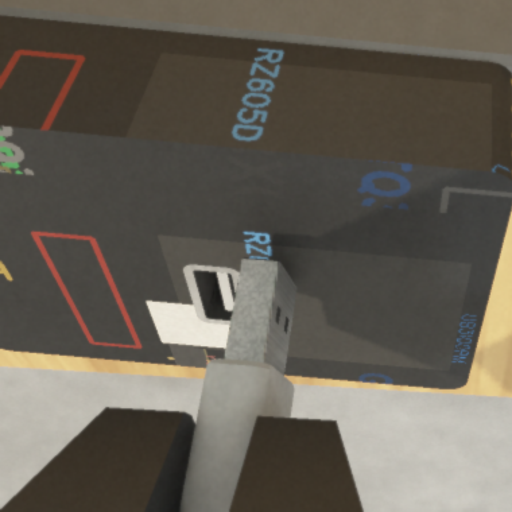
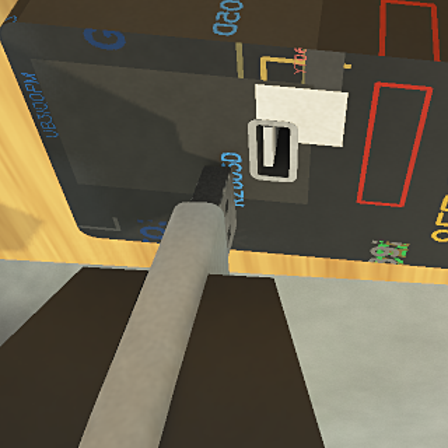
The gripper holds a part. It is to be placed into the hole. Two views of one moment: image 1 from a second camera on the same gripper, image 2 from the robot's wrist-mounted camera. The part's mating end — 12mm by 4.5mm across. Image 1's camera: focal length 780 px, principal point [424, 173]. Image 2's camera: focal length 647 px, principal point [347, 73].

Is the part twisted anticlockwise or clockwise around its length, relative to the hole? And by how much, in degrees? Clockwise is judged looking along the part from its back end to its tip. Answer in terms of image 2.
anticlockwise, 4 deg
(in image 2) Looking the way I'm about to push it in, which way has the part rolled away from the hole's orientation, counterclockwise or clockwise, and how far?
Counterclockwise, 4°.
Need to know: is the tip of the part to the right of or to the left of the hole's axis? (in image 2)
left
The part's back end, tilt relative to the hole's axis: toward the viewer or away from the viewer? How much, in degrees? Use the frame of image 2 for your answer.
toward, 17 deg
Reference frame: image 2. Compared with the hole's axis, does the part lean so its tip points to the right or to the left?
right
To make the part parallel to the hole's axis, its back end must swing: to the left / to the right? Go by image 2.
right
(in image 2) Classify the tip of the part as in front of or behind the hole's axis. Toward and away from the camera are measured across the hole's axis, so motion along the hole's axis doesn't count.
behind
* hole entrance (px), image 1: [218, 296]
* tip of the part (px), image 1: [271, 272]
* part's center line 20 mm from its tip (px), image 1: [243, 445]
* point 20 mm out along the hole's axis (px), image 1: [178, 444]
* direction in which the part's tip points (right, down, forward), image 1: [0.08, -0.92, 0.39]
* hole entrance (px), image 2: [273, 152]
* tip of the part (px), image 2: [220, 196]
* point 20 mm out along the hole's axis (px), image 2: [252, 275]
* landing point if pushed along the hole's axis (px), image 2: [223, 186]
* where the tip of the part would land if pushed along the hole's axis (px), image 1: [274, 259]
